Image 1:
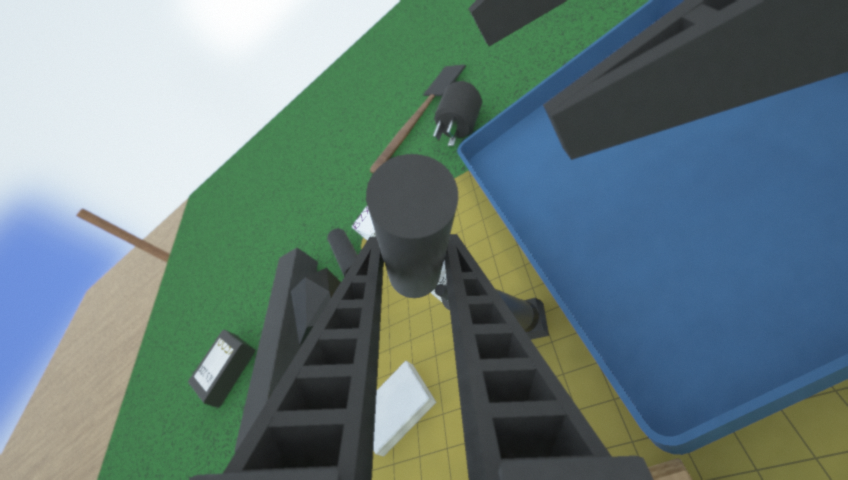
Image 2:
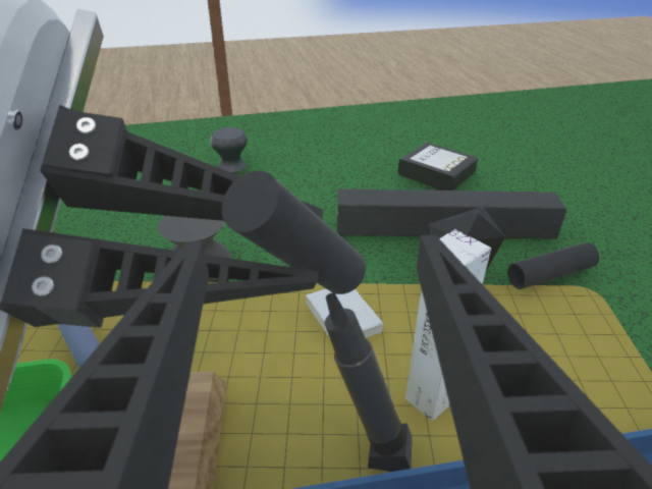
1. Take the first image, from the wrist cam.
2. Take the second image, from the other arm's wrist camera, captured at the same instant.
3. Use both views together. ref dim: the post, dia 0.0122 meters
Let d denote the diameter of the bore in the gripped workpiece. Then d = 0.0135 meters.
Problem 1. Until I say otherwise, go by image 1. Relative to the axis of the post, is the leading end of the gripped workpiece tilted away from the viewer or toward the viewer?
Away

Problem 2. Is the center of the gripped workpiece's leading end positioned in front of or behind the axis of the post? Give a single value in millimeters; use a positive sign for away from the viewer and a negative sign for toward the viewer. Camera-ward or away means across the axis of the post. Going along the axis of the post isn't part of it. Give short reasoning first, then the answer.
Image 1: leading end at (414, 272), post at (439, 289)
Image 2: leading end at (343, 271), post at (330, 296)
Let g be the gap along the axis, d the offset away from image 1's camera, and s the offset downward in image 1
s ≈ -2.5 mm
In image 1 it looks 8.9 mm out along the axis: 0.53 g + 0.85 d + 0.02 s = 8.9
In image 2 it looks 6.0 mm out along the axis: 0.8 g + 0.34 d + 0.49 s = 6.0
Solving: g = 6.2 mm, d = 6.7 mm
So: 6.7

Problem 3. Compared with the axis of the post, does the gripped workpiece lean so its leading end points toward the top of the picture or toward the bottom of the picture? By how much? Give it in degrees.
12° down
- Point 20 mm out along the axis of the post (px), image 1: (401, 277)
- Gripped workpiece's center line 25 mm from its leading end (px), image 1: (413, 248)
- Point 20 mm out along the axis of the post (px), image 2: (311, 247)
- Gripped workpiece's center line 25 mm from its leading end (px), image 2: (308, 245)
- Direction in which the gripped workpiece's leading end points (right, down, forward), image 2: [0.42, 0.34, 0.84]
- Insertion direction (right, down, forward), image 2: [0.31, 0.80, 0.51]
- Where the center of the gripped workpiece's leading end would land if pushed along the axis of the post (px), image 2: (348, 285)
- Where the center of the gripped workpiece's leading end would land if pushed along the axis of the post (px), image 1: (425, 276)

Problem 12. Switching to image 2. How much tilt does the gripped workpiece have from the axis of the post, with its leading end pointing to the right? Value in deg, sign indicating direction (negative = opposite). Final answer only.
16

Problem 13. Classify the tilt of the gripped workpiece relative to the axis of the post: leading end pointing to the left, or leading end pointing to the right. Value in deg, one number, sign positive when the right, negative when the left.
16
